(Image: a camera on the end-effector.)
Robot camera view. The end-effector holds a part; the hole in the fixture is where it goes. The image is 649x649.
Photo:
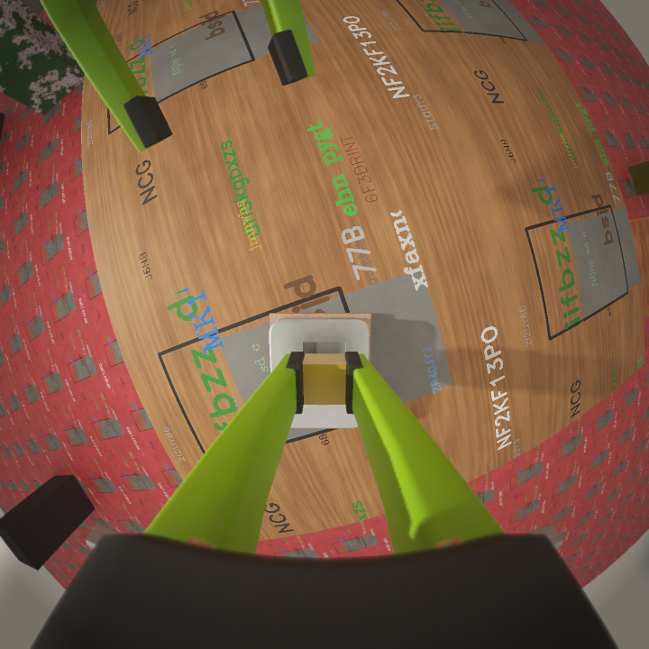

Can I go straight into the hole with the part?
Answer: Yes. It's lined up and straight, so slide it straight in.
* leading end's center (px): (324, 372)
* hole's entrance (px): (324, 363)
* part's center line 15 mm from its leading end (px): (324, 380)
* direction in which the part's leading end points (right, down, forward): [0.00, -0.12, 0.99]
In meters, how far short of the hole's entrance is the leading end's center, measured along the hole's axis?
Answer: Hard to tell when looking along the axis: about 0.0090 to 0.0270 m. A look from the side would settle it.
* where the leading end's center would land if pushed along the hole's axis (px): (324, 364)
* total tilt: 0°
